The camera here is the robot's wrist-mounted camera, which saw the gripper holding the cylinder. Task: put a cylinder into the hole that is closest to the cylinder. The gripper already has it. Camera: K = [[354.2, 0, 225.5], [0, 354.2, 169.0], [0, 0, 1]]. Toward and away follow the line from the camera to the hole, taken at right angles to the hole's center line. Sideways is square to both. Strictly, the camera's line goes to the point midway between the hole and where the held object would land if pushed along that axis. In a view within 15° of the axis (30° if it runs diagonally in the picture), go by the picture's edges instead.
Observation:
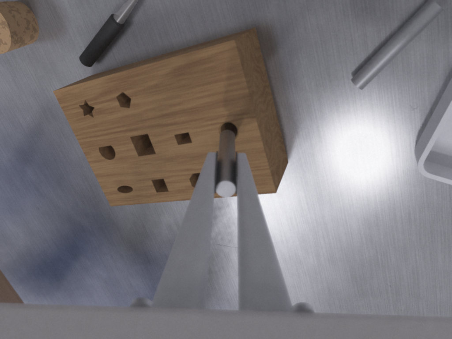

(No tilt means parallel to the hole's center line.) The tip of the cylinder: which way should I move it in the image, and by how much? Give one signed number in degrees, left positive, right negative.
-15°
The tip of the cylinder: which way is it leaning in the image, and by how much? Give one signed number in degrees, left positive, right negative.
15°
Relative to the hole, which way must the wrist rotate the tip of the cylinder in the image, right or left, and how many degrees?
Right, 15 degrees
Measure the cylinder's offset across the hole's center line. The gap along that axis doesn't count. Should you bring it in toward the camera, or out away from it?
In toward the camera
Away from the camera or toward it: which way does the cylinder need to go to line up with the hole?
toward
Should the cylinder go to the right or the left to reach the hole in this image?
The left
